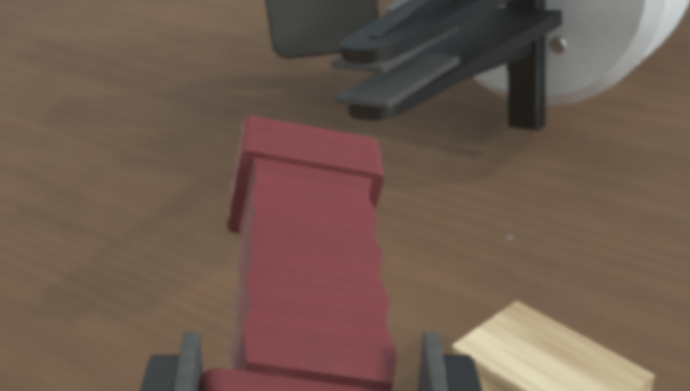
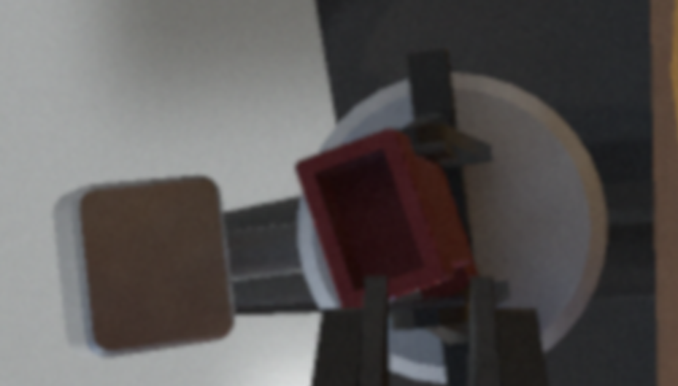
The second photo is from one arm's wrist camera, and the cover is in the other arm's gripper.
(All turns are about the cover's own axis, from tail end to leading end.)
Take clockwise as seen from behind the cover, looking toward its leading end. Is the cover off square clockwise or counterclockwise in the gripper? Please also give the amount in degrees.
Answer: 12 deg clockwise
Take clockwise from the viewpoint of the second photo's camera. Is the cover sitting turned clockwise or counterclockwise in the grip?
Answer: Counterclockwise
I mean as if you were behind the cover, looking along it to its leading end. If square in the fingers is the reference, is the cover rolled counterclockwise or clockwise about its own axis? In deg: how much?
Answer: 12 deg clockwise
